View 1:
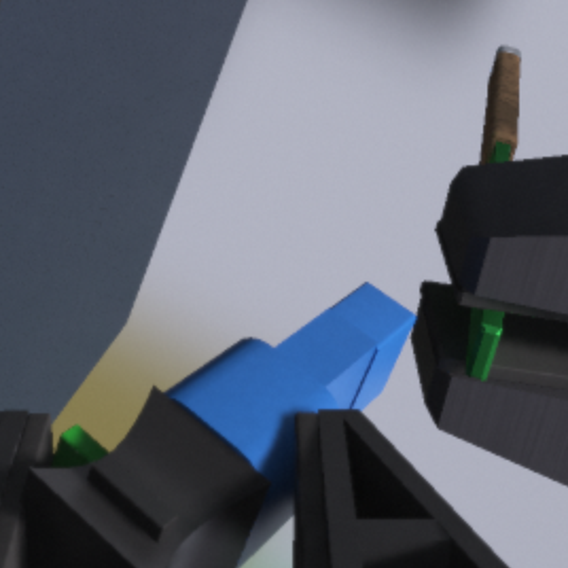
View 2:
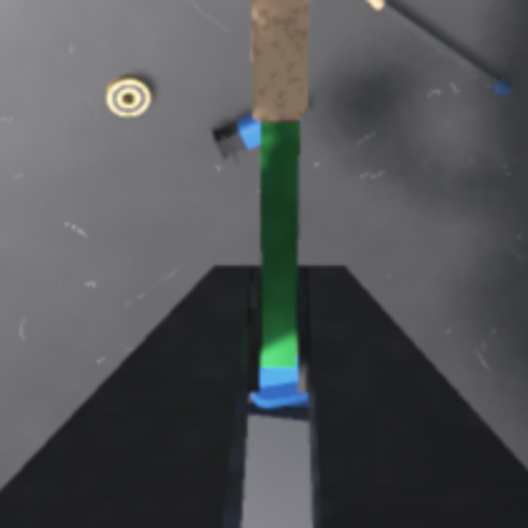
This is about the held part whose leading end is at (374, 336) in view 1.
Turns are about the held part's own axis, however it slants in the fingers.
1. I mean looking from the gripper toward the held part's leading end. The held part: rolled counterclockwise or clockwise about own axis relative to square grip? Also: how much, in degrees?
21° clockwise
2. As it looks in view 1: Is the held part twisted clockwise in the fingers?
Yes
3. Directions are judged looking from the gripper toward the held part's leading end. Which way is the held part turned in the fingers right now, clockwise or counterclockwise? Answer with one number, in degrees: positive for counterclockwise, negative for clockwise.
-21
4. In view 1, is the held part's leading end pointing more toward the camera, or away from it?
Away
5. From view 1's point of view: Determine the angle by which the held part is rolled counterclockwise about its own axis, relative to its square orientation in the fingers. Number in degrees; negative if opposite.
-21
